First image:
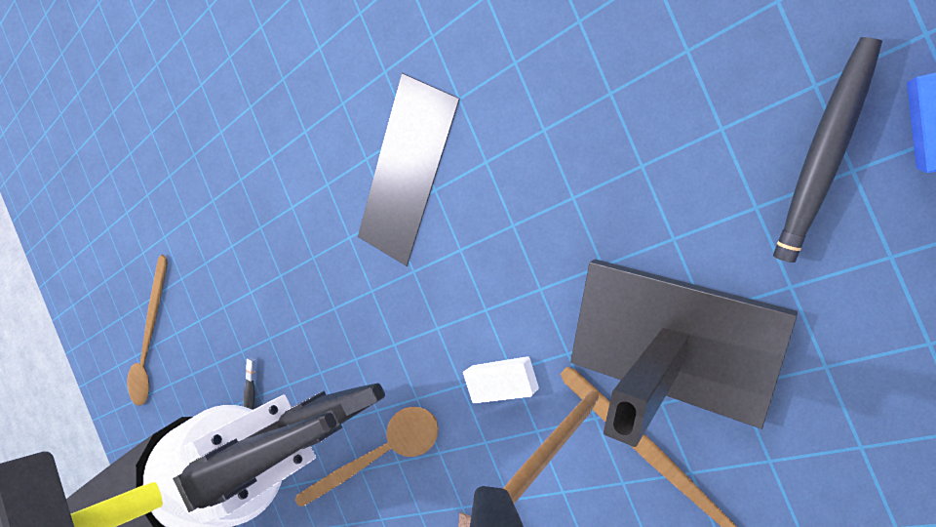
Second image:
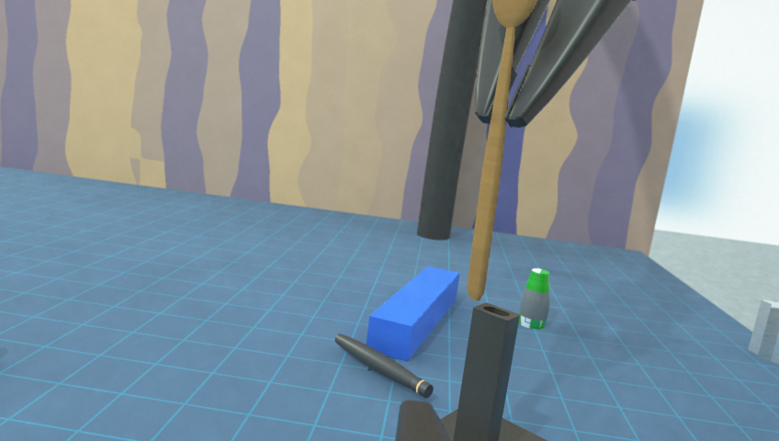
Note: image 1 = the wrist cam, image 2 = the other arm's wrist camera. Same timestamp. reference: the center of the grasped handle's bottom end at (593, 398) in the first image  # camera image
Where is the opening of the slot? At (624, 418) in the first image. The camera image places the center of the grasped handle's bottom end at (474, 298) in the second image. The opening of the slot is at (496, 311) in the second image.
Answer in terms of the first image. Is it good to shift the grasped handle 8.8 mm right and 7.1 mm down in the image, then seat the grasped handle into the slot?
No. Roll the grasped handle 16 degrees counterclockwise, as seen from its tail end. Then make that move, and slide it straight in.
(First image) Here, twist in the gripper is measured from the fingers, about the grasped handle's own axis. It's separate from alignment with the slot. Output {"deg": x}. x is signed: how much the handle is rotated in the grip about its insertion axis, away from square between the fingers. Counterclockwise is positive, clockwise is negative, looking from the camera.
{"deg": -16}
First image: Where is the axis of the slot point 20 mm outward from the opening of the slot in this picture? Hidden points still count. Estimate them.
(605, 446)
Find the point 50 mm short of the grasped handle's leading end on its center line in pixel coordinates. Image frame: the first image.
(527, 474)
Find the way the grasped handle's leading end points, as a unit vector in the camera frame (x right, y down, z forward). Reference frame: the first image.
[0.50, -0.18, 0.85]
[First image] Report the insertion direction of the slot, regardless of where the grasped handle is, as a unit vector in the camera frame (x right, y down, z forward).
[0.51, -0.19, 0.84]
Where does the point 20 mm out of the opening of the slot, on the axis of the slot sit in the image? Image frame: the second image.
(503, 265)
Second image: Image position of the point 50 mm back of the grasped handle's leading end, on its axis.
(490, 178)
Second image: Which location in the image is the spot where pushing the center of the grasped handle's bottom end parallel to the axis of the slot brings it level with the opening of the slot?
(472, 311)
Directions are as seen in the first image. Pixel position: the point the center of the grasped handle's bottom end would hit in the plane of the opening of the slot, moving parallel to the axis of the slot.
(598, 391)
